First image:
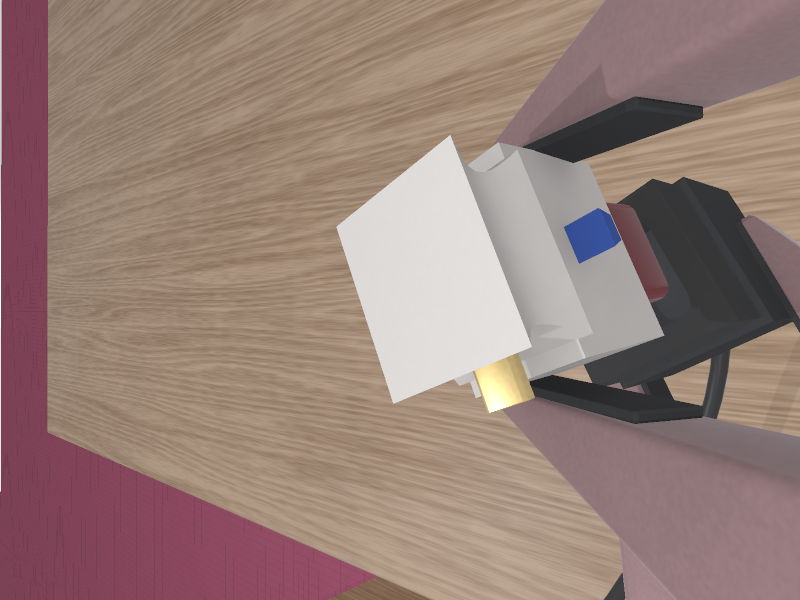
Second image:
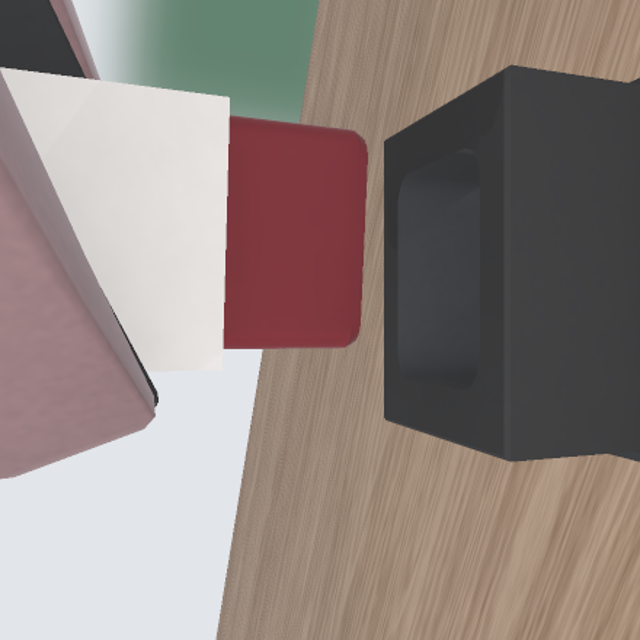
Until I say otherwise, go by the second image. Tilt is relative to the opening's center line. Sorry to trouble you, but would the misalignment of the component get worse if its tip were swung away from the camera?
Yes
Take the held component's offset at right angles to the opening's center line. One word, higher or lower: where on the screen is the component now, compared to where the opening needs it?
higher
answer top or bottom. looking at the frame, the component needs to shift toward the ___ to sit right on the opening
bottom
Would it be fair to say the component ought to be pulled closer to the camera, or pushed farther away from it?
pulled
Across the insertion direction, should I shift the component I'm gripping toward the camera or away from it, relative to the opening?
I should shift it toward the camera.
